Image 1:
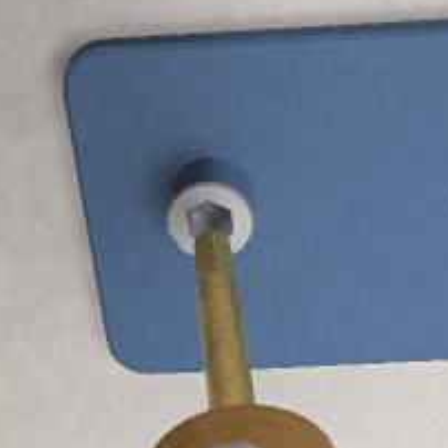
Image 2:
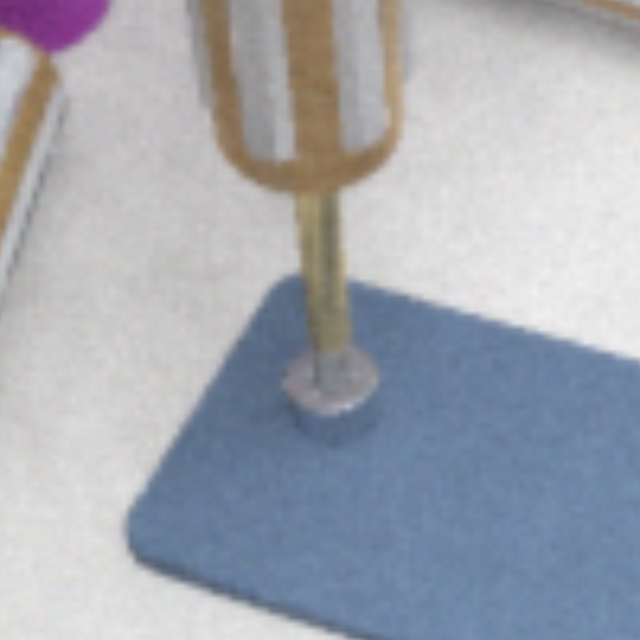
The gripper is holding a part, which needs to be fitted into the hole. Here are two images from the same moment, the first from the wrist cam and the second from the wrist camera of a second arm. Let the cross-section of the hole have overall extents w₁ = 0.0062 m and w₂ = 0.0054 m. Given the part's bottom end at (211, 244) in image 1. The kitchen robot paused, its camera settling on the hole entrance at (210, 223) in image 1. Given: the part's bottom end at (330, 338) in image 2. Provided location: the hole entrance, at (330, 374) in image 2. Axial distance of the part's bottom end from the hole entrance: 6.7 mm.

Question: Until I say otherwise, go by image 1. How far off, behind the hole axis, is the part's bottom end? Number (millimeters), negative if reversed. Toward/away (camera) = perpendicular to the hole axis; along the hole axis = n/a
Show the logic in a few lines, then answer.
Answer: Image 1: tip at (211, 244), hole at (210, 223)
Image 2: tip at (330, 338), hole at (330, 374)
Let g be the gap along the axis, d the offset away from image 1's camera, and s the offset to the right in image 1
s ≈ 0.4 mm
In image 1 it looks 2.7 mm out along the axis: 0.48 g + 0.87 d = 2.7
In image 2 it looks 4.5 mm out along the axis: 0.65 g - 0.54 d - 0.54 s = 4.5
Solving: g = 6.7 mm, d = -0.6 mm
Answer: -0.6

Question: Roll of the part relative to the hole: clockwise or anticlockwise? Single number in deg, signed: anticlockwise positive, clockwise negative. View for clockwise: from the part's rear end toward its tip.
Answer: -3

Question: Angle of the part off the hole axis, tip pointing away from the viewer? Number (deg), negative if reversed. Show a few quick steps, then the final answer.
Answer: If it were straight, the part would be seen about 30° from end-on
It's seen about 34° from end-on
Its rear end leans 34 - 30 = 4° away from the viewer, so its tip points toward the viewer
Answer: -4

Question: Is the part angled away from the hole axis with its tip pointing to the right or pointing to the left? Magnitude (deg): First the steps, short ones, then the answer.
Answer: Tip at (211, 244)
30 mm back along its center line: (230, 392)
If it were straight, that would be at (197, 376)
The difference has a component of 34.3 px to the right
At about 8.75 px/mm, that's 34.3 / 8.75 = 3.9 mm
Its rear end leans asin(3.9 / 30) = 7° that way, so its tip points to the left
Answer: Left, 7°
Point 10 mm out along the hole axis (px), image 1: (206, 261)
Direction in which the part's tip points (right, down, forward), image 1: [-0.12, -0.69, 0.72]
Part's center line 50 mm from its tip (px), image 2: (306, 86)
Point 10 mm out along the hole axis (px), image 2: (321, 323)
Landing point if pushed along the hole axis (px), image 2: (336, 372)
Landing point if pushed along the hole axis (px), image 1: (214, 219)

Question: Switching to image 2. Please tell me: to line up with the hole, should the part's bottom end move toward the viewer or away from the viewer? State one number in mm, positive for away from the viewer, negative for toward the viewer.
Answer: -0.2

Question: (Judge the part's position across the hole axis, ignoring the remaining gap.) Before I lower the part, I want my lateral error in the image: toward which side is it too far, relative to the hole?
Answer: The right.
